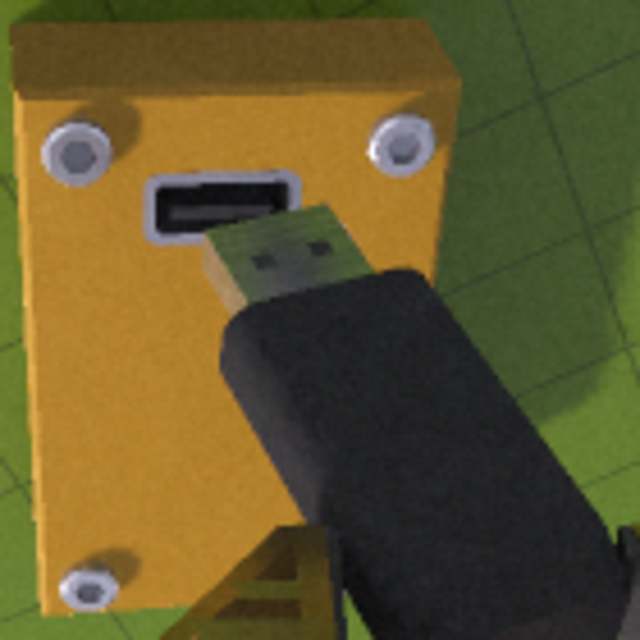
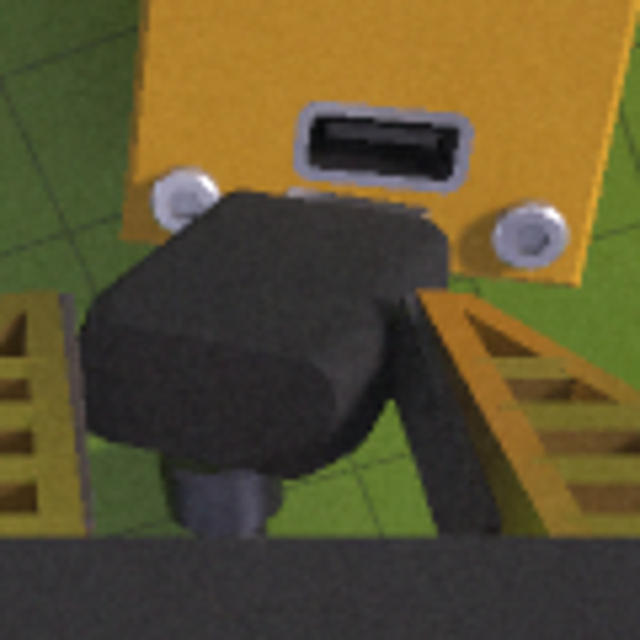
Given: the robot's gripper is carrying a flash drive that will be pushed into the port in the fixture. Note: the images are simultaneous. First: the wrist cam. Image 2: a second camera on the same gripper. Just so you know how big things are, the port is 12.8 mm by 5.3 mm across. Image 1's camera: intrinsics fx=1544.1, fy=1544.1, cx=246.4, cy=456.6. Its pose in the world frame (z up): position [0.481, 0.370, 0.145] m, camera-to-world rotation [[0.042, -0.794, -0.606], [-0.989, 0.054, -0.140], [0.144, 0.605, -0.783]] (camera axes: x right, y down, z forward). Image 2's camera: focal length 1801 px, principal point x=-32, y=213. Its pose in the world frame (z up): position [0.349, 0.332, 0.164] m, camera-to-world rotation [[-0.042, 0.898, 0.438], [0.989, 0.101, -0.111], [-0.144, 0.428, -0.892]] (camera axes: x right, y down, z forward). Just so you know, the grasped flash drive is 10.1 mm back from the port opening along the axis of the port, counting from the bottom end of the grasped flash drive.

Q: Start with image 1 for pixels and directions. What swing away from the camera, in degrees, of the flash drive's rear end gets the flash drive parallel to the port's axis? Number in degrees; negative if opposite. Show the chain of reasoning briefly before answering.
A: Tip at x=264, y=234
30 mm back along its center line: x=418, y=471
If it were straight, that would be at x=326, y=433
The difference has a component of 75.7 px away from the camera
At about 10.19 px/mm, that's 75.7 / 10.19 = 7.4 mm
Its rear end leans asin(7.4 / 30) = 14° that way, so its tip points toward the camera
=> -14

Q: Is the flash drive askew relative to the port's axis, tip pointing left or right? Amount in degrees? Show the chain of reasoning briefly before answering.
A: Tip at x=264, y=234
30 mm back along its center line: x=418, y=471
If it were straight, that would be at x=326, y=433
The difference has a component of 80.8 px right
At about 13.24 px/mm, that's 80.8 / 13.24 = 6.1 mm
Its rear end leans asin(6.1 / 30) = 12° that way, so its tip points left
=> left, 12 degrees

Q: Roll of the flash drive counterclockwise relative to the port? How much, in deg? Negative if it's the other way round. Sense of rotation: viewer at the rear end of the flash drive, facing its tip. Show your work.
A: Across its tip, its midline runs from x=201, y=248 to x=325, y=220
Matched to the port, that would run from x=201, y=246 to x=324, y=221
So it's rolled about 2° counterclockwise
=> +2

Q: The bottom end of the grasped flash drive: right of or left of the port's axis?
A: right

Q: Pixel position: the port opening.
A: x=222, y=208

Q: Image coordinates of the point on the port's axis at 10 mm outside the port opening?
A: x=237, y=261

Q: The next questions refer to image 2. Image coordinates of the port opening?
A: x=382, y=147

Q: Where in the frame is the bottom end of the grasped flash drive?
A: x=357, y=222

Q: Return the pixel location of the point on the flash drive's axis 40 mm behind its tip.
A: x=232, y=362

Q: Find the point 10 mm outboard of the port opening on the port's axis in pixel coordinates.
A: x=389, y=195

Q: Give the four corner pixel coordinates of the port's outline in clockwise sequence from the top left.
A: x=312, y=112, x=461, y=126, x=451, y=181, x=304, y=167

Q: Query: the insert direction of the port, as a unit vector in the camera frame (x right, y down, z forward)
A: [0.14, -0.43, 0.89]

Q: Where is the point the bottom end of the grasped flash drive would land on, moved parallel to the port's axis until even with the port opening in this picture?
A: x=351, y=172

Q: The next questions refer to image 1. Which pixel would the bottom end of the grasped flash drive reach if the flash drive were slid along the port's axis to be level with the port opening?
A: x=247, y=181
